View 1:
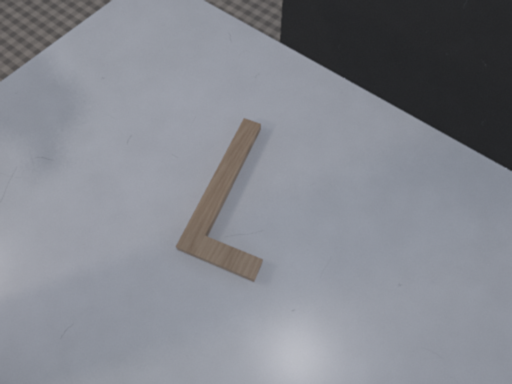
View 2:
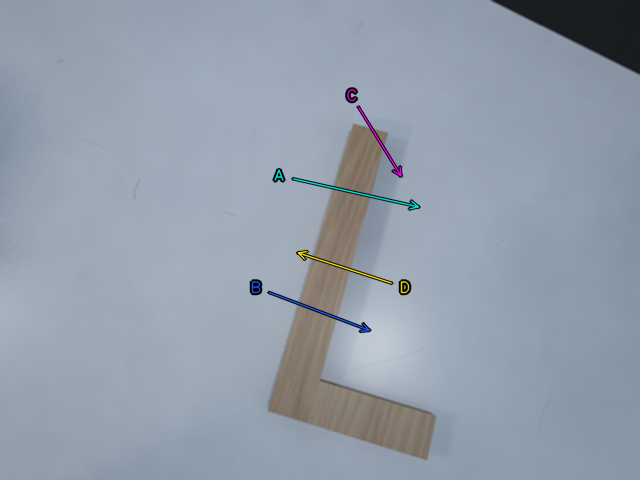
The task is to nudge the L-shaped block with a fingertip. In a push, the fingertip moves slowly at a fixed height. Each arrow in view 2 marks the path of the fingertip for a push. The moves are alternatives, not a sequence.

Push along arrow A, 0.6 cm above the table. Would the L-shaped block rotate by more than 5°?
Yes

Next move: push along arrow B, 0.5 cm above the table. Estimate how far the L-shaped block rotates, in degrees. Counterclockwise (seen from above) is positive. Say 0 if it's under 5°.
24

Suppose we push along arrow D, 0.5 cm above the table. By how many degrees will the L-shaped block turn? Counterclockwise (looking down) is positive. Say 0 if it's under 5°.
22
